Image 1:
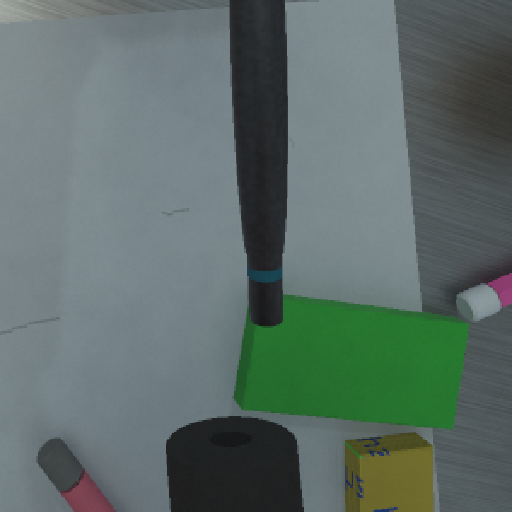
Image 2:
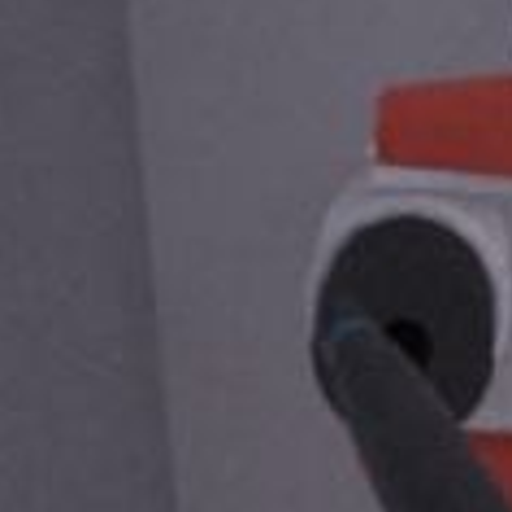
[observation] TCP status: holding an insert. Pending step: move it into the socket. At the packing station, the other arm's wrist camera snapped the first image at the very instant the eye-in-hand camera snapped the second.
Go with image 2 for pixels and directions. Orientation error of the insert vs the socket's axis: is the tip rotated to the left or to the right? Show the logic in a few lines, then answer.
Tip at x=339, y=321
20 mm back along its center line: x=402, y=432
If it were straight, that would be at x=312, y=438
The difference has a component of 87.7 px to the right
At about 16.0 px/mm, that's 87.7 / 16.0 = 5.5 mm
Its rear end leans asin(5.5 / 20) = 16° that way, so its tip points to the left
Final answer: left
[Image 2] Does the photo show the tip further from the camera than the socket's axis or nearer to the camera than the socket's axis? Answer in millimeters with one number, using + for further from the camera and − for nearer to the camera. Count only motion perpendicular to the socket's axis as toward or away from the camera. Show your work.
Image 2: tip at x=339, y=321, socket at x=402, y=349
Image 1: tip at x=266, y=319, socket at x=230, y=438
Let g be the gap along the axis, d the offset away from image 2's camera, and s the offset to the right in image 2
s ≈ -5.2 mm
In image 2 it looks -1.2 mm out along the axis: 0.34 g + 0.94 d + 0.05 s = -1.2
In image 1 it looks 13.2 mm out along the axis: 0.94 g + 0.02 d - 0.35 s = 13.2
Solving: g = 12.2 mm, d = -5.4 mm
Final answer: -5.4
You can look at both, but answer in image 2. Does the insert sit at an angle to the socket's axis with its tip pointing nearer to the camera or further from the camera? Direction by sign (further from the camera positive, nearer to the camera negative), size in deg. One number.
3
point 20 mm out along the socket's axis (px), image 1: x=214, y=263
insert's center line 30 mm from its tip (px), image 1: x=259, y=79
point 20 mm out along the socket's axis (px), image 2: x=389, y=459
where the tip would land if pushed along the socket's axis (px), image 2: x=352, y=267
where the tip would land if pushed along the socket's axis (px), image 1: x=275, y=421
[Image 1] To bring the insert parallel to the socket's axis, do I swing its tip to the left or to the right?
right
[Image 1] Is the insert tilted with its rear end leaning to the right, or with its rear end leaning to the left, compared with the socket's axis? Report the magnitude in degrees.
right, 3 degrees
